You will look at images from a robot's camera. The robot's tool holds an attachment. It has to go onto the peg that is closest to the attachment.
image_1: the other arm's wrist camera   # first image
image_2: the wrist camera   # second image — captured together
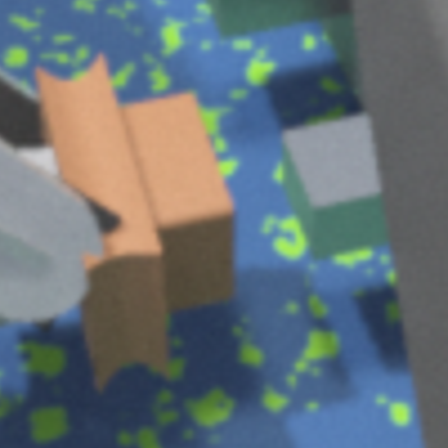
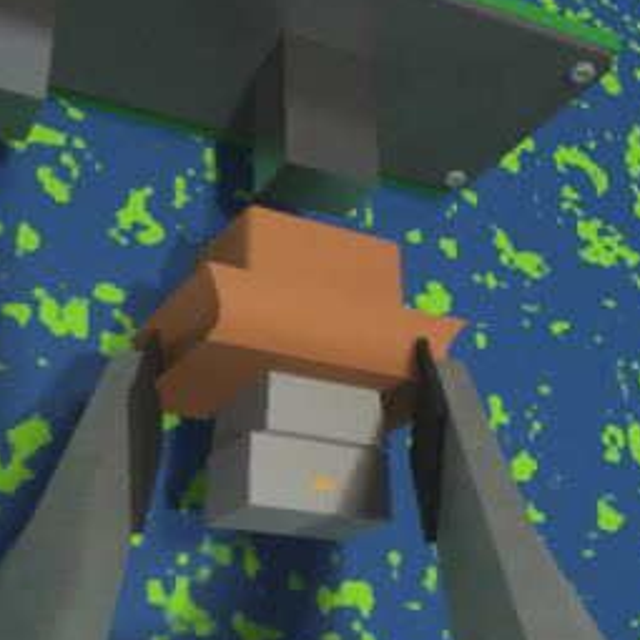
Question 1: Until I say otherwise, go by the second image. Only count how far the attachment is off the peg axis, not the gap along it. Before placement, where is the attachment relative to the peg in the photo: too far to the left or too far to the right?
It's too far to the left.

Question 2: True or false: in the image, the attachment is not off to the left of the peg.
False

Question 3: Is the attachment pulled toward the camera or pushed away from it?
pulled

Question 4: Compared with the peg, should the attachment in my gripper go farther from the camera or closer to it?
It should go farther from the camera.

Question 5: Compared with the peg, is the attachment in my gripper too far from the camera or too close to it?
It's too close to the camera.

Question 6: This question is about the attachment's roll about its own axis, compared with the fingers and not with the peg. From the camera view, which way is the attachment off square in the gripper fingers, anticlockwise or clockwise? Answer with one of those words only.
clockwise

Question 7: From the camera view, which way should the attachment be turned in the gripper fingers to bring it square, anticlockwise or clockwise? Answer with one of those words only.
anticlockwise
